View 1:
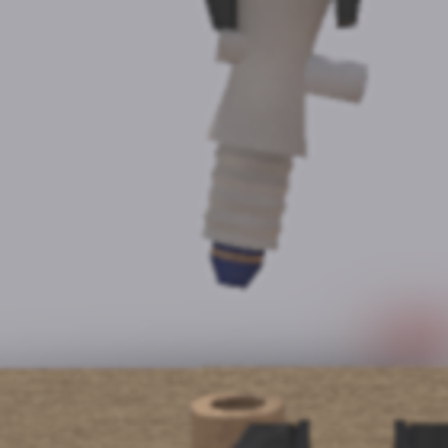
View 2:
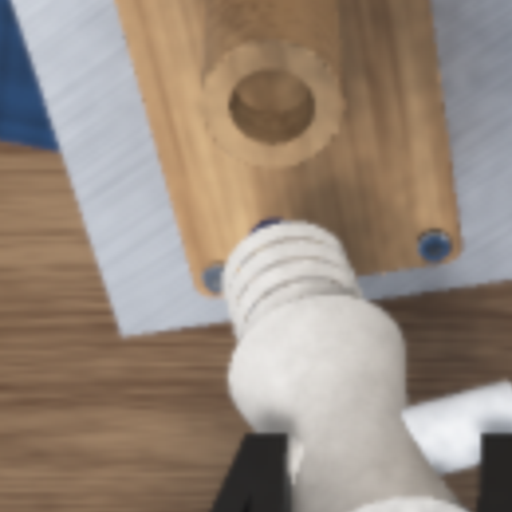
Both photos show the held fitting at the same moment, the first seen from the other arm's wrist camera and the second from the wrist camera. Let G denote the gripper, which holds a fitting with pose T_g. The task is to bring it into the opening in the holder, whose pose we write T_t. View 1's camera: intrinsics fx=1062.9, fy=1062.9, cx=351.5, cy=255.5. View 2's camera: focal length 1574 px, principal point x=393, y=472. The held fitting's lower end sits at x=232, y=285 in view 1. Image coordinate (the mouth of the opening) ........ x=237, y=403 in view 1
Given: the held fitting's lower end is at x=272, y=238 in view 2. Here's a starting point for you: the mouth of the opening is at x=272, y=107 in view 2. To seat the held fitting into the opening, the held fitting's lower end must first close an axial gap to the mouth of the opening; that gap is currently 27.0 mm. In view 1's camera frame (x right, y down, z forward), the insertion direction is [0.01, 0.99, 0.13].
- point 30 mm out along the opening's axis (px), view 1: x=235, y=268
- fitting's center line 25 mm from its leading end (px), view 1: x=252, y=169
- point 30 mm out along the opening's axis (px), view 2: x=272, y=223
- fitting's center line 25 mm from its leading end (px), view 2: x=310, y=347
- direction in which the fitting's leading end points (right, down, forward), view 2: [-0.25, -0.65, 0.72]
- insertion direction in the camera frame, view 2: [-0.06, -0.68, 0.73]
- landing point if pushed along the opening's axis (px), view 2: x=272, y=134
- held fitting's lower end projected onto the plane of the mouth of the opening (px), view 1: x=234, y=409

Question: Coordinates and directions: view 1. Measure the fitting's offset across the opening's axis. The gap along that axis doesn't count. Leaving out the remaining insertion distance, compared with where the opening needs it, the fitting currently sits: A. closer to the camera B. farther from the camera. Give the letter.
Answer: A

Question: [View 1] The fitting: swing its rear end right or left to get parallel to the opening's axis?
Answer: left

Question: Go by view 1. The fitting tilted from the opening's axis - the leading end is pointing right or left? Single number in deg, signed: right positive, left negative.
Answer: -11
